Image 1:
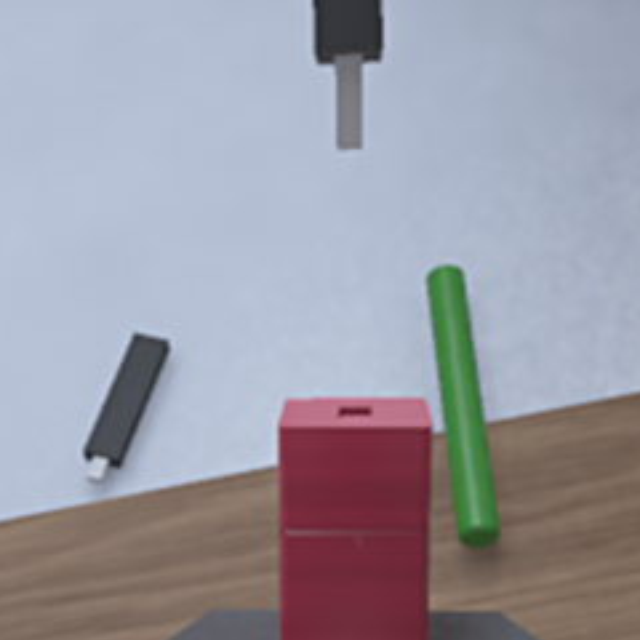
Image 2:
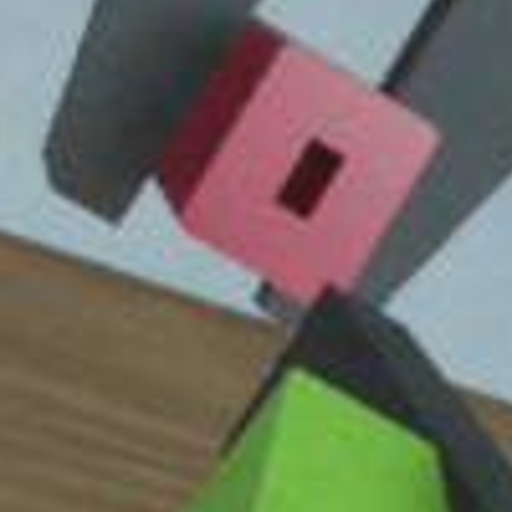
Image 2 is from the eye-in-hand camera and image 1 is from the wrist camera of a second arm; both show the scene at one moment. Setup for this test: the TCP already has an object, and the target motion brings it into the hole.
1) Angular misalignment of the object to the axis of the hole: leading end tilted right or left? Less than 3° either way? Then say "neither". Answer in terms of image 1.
neither
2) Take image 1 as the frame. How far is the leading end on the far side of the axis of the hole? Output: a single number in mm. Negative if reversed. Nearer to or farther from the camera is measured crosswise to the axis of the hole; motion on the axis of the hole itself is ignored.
7
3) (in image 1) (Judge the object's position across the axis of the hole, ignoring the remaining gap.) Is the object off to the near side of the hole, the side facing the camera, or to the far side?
far
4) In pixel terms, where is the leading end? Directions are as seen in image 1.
x=349, y=149
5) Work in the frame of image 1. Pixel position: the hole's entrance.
x=355, y=411
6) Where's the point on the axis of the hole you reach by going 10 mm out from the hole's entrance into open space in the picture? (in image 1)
x=356, y=258
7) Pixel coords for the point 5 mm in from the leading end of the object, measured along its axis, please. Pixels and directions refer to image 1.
x=348, y=70
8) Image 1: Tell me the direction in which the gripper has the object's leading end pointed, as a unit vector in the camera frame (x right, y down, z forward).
[0.04, 0.96, 0.28]
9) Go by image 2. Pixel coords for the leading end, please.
x=295, y=358
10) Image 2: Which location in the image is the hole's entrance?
x=309, y=179
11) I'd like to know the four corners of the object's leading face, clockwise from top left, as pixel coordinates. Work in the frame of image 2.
x=299, y=317, x=331, y=335, x=291, y=400, x=259, y=382
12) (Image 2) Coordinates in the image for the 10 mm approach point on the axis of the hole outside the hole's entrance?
x=339, y=208
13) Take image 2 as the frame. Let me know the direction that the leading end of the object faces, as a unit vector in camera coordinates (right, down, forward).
[-0.18, -0.17, 0.97]
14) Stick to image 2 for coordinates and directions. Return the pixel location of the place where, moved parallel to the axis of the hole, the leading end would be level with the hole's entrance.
x=251, y=291
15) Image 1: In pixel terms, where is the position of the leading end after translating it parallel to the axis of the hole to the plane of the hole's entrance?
x=348, y=395
